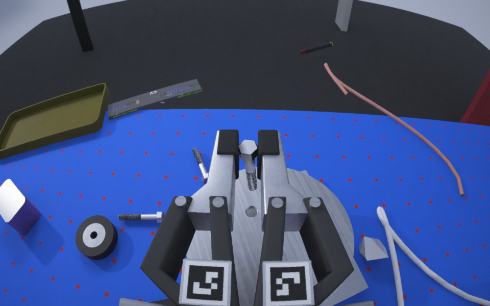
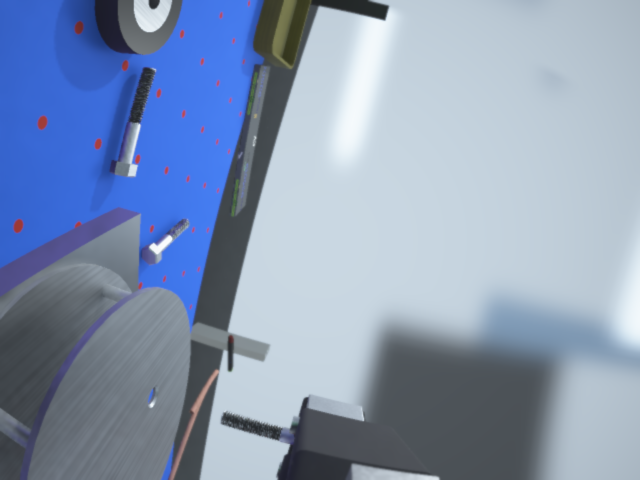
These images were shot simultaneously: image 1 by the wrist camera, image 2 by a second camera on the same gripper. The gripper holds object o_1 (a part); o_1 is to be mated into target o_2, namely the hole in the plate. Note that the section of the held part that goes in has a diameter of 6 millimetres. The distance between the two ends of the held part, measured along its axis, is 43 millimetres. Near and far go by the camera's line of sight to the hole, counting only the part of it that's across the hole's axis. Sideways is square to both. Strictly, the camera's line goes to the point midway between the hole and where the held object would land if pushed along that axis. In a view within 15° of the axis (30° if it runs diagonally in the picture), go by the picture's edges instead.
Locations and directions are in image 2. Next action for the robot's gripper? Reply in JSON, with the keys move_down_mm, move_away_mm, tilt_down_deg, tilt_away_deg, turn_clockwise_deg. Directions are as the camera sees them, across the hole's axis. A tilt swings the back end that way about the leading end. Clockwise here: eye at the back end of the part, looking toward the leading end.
{"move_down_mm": 1.6, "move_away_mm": -2.5, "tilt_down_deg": 0, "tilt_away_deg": 8, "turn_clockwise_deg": 0}
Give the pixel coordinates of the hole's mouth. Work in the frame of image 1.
[251, 211]
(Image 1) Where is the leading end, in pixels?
[252, 186]
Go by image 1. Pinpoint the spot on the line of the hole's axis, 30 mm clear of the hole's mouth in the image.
[252, 188]
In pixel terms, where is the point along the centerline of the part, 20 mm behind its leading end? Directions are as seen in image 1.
[250, 170]
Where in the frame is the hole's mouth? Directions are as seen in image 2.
[153, 396]
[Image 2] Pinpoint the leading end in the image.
[223, 417]
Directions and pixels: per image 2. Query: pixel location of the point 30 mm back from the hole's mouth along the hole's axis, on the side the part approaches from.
[228, 423]
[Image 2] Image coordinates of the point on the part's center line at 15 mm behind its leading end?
[261, 428]
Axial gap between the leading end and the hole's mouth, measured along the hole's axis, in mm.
27.0 mm
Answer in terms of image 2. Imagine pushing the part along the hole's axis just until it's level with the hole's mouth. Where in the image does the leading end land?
[156, 393]
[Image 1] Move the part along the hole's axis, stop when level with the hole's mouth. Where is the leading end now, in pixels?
[251, 207]
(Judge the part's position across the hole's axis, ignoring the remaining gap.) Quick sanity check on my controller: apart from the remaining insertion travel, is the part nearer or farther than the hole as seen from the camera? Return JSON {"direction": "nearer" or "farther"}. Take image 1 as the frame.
{"direction": "farther"}
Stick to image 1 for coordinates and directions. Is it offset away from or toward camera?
Away
